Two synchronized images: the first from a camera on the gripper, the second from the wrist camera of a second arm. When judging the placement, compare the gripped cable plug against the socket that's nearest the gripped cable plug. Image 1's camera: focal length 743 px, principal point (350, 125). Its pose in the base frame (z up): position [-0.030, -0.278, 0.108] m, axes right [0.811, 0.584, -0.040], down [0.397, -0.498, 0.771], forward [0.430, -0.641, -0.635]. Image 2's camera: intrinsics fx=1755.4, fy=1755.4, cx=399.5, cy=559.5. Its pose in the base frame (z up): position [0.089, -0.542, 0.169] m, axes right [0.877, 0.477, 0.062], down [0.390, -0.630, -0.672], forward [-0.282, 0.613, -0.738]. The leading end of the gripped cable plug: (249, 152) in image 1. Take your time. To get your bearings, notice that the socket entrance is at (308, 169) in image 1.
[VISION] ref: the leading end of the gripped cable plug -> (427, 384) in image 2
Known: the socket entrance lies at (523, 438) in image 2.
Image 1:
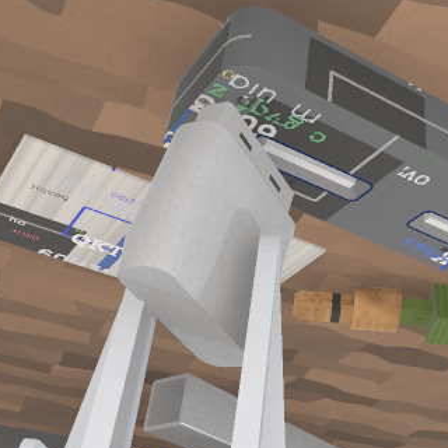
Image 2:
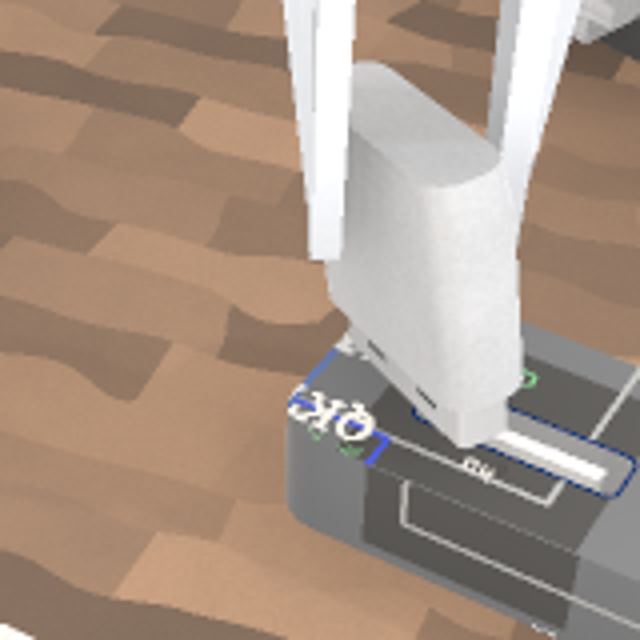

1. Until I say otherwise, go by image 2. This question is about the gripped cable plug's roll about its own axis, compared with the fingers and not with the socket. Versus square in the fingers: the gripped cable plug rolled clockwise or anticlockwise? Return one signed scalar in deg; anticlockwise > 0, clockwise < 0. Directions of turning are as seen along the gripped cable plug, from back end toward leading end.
26

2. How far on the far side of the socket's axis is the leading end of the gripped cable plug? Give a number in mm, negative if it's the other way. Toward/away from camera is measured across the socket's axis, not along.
5.3

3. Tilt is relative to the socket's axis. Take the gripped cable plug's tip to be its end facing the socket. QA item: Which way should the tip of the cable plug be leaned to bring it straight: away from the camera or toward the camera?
The tip should be leaned 3° away from the camera.

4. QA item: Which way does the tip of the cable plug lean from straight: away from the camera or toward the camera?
The tip leans 3° toward the camera.
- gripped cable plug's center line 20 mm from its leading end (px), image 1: (219, 232)
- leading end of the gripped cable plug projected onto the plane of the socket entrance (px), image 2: (426, 397)
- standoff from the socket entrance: 2.2 mm

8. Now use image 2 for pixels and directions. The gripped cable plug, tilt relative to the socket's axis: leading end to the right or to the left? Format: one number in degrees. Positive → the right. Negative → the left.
9

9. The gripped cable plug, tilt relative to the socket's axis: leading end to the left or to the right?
right

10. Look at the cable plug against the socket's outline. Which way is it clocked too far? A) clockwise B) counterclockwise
A

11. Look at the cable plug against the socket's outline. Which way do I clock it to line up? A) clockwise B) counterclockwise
B
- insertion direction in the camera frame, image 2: [-0.06, 0.67, 0.74]
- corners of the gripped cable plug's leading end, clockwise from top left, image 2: (349, 342), (396, 322), (511, 429), (462, 453)

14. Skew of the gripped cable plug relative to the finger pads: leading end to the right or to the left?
right
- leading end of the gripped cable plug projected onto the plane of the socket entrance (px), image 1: (251, 143)
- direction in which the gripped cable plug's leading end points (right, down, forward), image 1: [0.18, -0.70, 0.69]
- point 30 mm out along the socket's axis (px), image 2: (553, 248)
